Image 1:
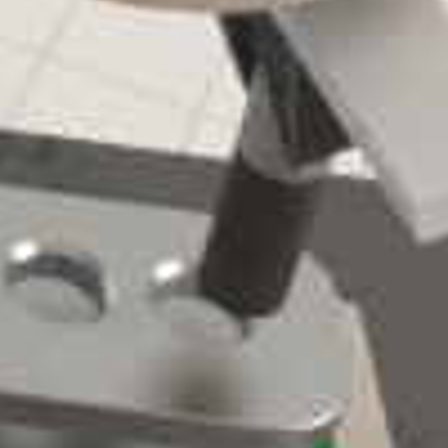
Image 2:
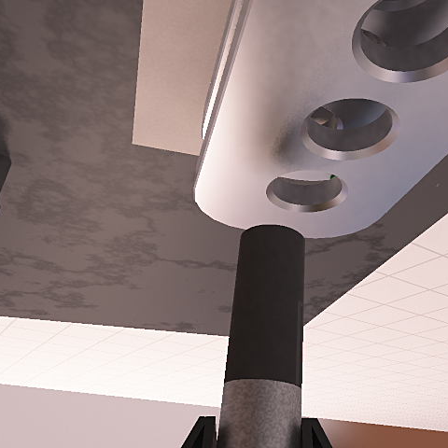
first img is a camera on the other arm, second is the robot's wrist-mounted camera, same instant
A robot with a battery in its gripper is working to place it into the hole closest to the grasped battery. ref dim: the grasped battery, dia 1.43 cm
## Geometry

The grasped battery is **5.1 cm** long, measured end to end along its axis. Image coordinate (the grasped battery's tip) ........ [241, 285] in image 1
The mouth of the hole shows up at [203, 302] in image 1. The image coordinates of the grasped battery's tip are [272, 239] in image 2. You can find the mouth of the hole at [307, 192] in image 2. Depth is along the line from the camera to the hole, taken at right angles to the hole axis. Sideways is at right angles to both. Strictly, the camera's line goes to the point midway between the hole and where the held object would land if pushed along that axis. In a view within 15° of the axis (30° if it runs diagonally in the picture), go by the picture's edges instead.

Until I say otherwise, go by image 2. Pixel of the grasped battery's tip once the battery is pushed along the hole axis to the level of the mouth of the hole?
[273, 193]

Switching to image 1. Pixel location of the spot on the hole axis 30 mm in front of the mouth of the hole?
[246, 166]

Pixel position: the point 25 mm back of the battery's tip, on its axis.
[276, 173]

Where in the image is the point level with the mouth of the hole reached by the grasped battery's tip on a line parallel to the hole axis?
[224, 337]

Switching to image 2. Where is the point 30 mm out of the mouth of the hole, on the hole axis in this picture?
[310, 323]

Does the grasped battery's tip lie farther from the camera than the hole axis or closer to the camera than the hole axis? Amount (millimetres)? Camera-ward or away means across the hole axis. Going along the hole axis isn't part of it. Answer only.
Farther, 0.2 mm

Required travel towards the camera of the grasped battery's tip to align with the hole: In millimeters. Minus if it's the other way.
0.2

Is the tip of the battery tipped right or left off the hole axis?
Right

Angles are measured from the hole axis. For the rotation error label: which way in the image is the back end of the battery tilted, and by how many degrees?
Left, 2°

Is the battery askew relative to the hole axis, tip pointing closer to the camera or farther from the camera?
Farther

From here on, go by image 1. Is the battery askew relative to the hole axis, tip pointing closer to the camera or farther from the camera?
Farther

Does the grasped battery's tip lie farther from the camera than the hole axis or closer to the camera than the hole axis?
Closer
